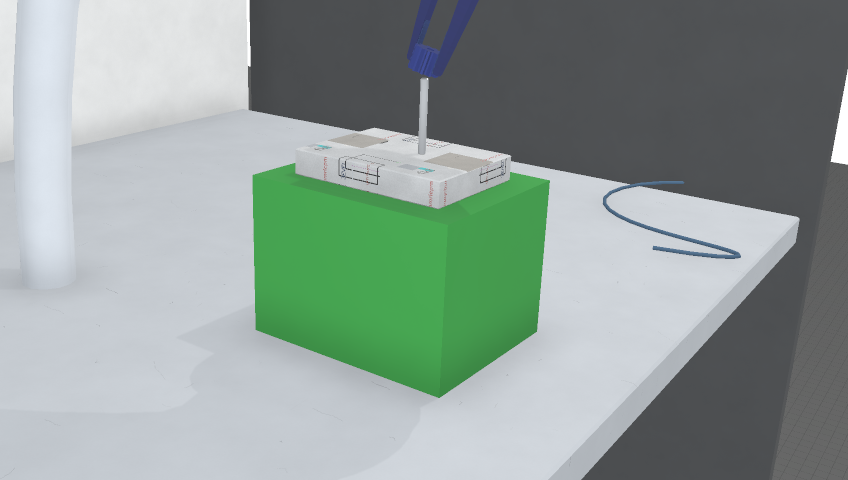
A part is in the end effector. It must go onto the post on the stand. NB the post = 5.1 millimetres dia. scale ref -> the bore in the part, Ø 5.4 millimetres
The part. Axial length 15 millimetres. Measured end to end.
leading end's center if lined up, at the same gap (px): [424, 71]
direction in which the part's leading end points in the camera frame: [-0.34, 0.88, 0.33]
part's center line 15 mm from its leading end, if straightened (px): [423, 48]

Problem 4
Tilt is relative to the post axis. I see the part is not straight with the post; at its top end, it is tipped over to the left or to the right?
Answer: It is tipped to the right.

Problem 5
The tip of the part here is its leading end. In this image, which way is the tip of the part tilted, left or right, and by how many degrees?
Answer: Left, 18 degrees
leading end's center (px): [422, 71]
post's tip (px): [424, 78]
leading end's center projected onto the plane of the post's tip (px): [422, 78]
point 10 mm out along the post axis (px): [425, 62]

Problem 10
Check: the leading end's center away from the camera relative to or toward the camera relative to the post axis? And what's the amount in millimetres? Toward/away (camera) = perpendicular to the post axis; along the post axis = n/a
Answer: Can't tell exactly from this view: somewhere between 11.0 mm toward and 4.0 mm away. I'd look again from closer, or from another side.
